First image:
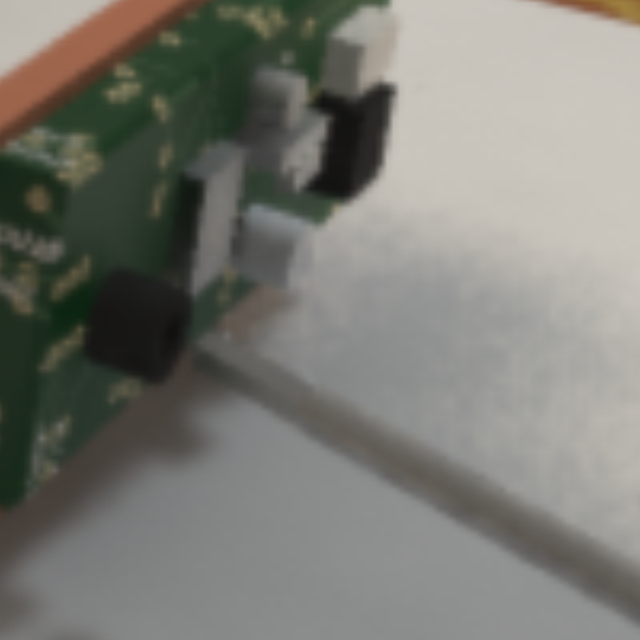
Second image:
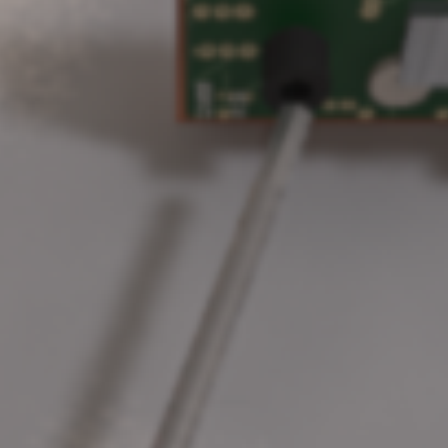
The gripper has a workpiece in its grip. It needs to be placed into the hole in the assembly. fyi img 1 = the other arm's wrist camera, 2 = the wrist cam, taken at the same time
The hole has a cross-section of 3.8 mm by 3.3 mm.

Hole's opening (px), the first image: (171, 337)
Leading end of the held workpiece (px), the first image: (205, 349)
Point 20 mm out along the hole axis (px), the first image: (434, 429)
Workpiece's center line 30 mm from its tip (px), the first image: (545, 541)
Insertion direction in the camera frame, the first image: [-0.85, -0.24, 0.46]
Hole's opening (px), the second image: (296, 92)
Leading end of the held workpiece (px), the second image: (297, 114)
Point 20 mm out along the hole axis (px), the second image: (301, 257)
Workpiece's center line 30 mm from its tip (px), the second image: (206, 355)
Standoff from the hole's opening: 2.6 mm
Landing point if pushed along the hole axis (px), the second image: (296, 93)
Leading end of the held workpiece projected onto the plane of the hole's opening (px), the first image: (172, 337)
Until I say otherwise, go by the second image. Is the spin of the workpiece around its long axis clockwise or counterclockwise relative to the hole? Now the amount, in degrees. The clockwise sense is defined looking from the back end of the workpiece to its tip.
Can't tell exactly from this view: probably between 20° clockwise and 16° counterclockwise. I'd look again from closer, or from another side.
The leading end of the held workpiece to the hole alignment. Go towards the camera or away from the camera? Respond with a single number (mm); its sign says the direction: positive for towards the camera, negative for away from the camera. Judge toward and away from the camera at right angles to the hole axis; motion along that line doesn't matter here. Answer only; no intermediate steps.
0.1
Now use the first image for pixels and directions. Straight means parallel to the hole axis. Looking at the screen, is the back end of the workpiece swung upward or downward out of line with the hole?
downward
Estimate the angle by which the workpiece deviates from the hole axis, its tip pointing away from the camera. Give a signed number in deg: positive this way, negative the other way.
17
